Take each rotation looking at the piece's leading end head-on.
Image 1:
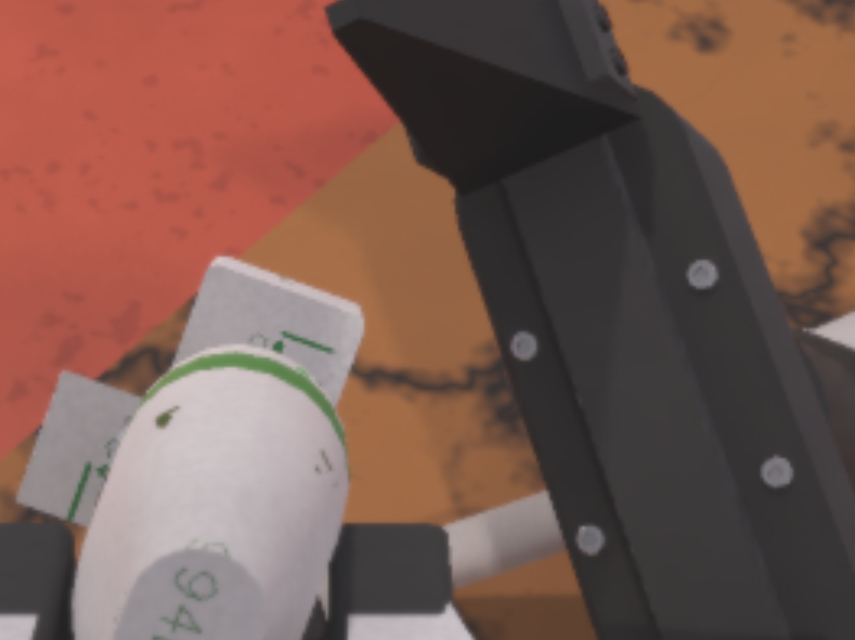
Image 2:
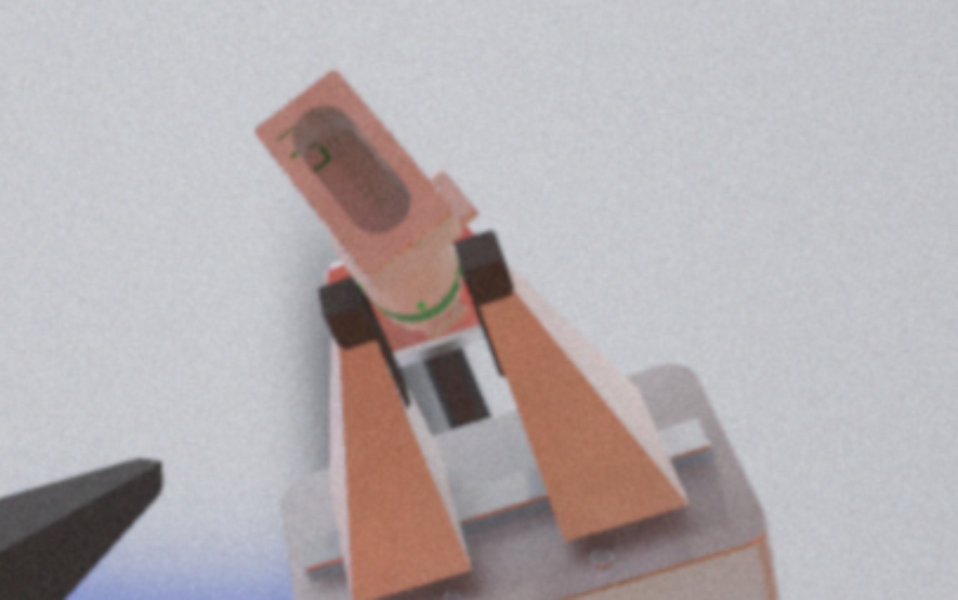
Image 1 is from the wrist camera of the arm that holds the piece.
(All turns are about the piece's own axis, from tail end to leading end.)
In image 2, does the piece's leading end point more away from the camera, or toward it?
Toward
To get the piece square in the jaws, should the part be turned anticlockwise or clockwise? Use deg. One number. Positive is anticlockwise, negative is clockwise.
-20
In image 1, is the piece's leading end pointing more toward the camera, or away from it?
Away
